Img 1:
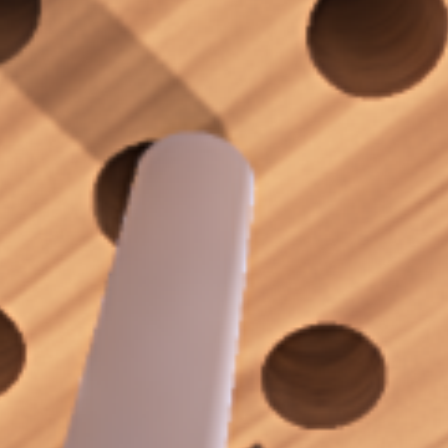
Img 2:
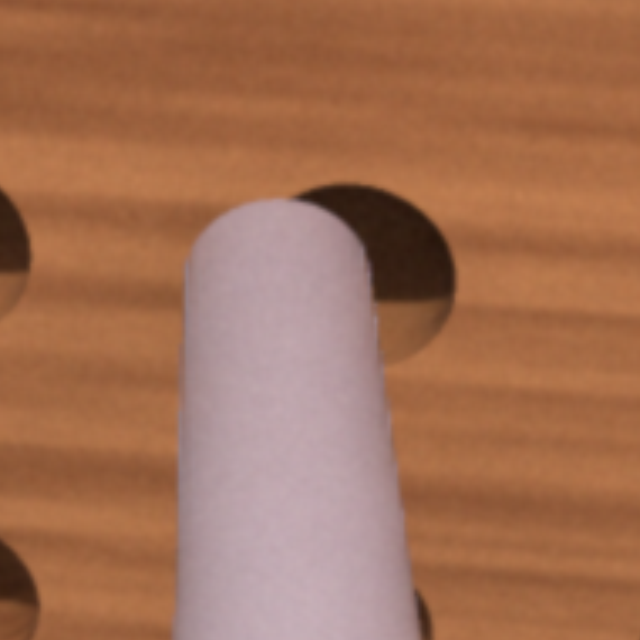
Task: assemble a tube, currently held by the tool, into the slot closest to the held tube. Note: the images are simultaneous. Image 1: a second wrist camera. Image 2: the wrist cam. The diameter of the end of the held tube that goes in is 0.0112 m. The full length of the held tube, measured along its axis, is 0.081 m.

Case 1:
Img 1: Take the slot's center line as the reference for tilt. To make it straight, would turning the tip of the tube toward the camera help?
No
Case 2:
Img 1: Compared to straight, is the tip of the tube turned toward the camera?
Yes
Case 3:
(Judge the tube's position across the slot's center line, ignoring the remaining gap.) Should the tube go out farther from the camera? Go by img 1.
Yes
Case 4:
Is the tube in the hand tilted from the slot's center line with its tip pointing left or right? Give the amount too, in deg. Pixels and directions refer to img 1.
Right, 6°
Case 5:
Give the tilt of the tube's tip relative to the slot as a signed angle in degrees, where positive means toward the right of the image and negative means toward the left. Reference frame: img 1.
+6°
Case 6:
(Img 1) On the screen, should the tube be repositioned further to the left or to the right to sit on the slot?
It should be repositioned further to the left.
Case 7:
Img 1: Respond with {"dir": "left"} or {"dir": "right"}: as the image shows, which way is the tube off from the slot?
{"dir": "right"}
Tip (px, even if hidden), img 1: (195, 180)
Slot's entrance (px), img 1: (157, 201)
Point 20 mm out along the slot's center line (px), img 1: (156, 303)
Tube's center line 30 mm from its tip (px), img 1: (159, 373)
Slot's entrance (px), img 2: (351, 279)
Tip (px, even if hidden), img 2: (276, 276)
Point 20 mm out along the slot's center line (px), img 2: (316, 455)
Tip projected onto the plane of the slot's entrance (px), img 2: (278, 269)
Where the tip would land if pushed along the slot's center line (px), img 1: (195, 176)
